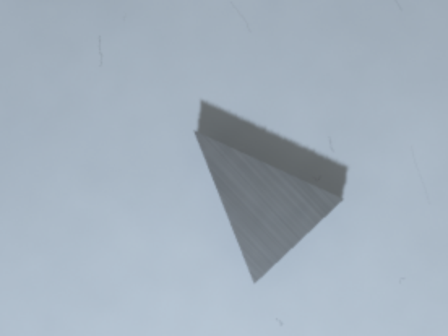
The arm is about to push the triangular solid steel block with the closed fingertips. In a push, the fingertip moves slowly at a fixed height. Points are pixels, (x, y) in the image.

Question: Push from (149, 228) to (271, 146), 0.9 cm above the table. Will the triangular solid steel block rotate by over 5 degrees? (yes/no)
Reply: yes
